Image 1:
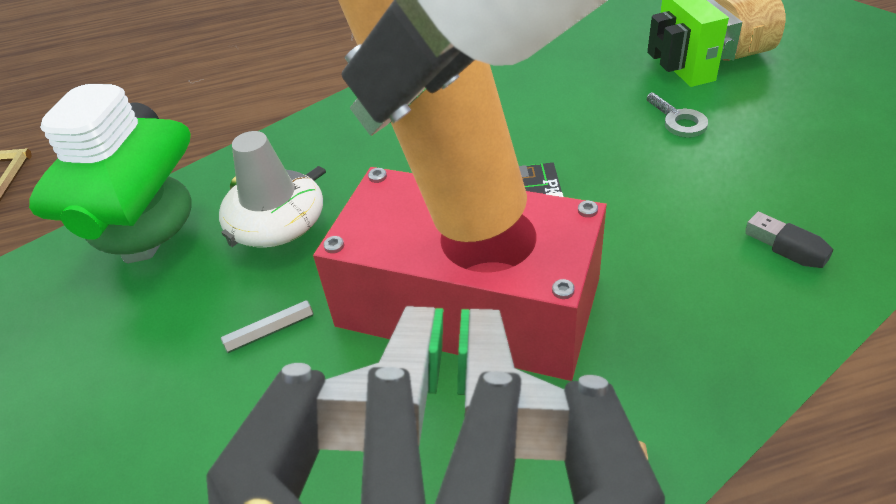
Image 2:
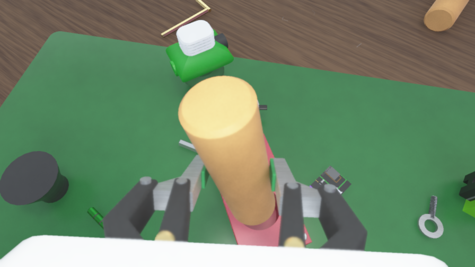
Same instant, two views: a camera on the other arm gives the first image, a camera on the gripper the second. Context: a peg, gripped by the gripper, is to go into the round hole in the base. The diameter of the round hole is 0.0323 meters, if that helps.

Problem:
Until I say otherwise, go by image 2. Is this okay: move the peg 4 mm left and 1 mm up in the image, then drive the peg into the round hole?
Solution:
No. That move goes the wrong way. Tilt the peg's back end 9 degrees right and 8 degrees down in the image, pivoting on its tip. Shift the peg 4 mm right and 1 mm up in the image. Then slide it straight in.
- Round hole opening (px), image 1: [488, 237]
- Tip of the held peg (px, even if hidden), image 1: [480, 209]
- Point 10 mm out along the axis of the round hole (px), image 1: [486, 215]
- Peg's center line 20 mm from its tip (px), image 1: [464, 163]
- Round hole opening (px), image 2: [258, 207]
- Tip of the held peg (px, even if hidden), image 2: [252, 203]
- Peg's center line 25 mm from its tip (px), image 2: [247, 188]
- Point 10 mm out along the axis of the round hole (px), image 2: [258, 204]
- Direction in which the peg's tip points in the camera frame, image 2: [0.17, 0.56, 0.81]
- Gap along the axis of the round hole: 16 mm
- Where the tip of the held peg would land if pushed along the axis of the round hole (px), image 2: [252, 208]
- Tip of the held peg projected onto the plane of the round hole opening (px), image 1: [483, 246]
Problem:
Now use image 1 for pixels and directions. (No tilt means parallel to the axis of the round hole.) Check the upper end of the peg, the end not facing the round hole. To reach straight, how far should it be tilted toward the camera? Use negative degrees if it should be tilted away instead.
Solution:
-2°
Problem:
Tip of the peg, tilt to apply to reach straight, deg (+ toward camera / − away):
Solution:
2°
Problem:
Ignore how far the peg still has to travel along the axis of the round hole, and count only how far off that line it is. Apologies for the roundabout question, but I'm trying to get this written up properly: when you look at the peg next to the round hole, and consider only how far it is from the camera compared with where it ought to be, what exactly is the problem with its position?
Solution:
It's too close to the camera
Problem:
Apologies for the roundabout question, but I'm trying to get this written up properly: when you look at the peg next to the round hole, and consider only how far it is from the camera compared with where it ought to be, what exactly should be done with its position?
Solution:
Move it farther from the camera
